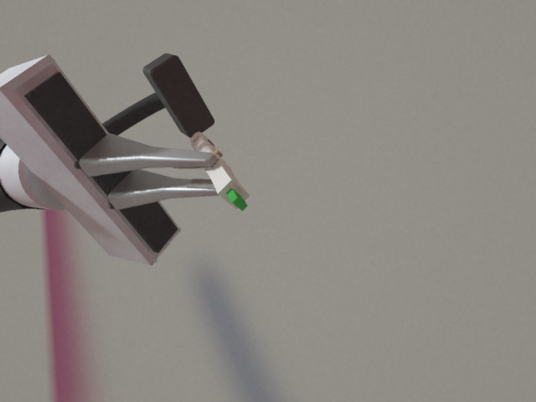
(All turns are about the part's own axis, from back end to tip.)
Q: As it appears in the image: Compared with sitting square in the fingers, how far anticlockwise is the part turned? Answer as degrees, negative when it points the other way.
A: 16
